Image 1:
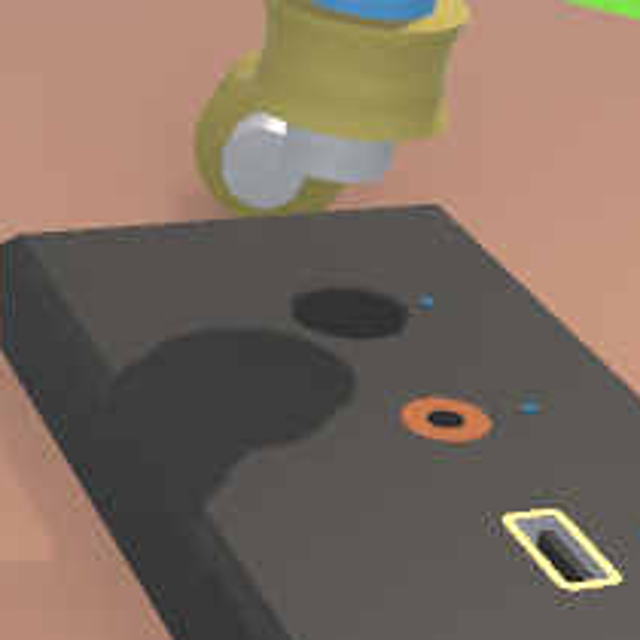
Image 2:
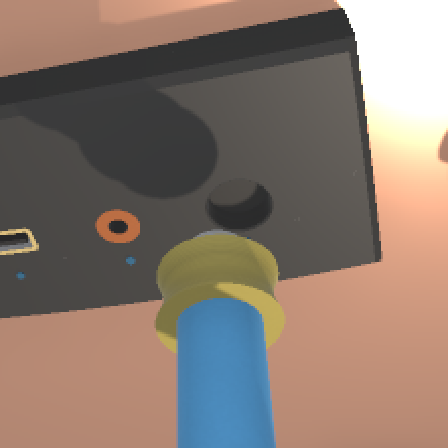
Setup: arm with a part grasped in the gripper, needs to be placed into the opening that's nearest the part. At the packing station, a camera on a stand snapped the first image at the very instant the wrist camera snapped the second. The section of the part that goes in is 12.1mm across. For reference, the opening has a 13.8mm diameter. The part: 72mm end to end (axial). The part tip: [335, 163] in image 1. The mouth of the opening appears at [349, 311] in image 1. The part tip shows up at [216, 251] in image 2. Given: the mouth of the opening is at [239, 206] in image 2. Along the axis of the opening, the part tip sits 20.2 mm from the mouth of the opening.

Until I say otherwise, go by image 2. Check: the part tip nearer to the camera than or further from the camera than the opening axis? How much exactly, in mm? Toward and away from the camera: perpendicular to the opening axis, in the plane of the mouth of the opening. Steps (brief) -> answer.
Image 2: tip at [216, 251], opening at [239, 206]
Image 1: tip at [335, 163], opening at [349, 311]
Let g be the gap along the axis, d the offset away from image 2's camera, and s the offset to the right in image 2
s ≈ -5.1 mm
In image 2 it looks 8.3 mm out along the axis: 0.62 g + 0.78 d + 0.02 s = 8.3
In image 1 it looks 15.6 mm out along the axis: 0.91 g + 0.12 d + 0.4 s = 15.6
Solving: g = 20.1 mm, d = -5.2 mm
Answer: 5.2 mm nearer

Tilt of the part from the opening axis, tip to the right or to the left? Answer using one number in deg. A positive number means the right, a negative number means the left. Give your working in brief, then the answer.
Tip at [216, 251]
30 mm back along its center line: [222, 380]
If it were straight, that would be at [219, 373]
The difference has a component of 3.0 px to the right
At about 6.22 px/mm, that's 3.0 / 6.22 = 0.5 mm
Its back end leans asin(0.5 / 30) = 1° that way, so its tip points to the left
Answer: -1

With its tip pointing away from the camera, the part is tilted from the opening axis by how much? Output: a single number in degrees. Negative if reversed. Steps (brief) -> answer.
If it were straight, the part would be seen about 42° from end-on
It's seen about 46° from end-on
Its back end leans 46 - 42 = 4° further from the camera, so its tip points nearer to the camera
Answer: -4
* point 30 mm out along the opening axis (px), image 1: [381, 59]
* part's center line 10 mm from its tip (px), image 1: [351, 73]
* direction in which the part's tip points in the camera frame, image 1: [-0.14, 0.81, 0.57]
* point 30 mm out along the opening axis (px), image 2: [245, 305]
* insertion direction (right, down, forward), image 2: [0.01, -0.43, 0.90]
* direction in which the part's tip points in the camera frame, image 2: [-0.01, -0.49, 0.87]
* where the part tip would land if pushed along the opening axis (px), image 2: [214, 188]
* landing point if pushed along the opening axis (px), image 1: [315, 331]
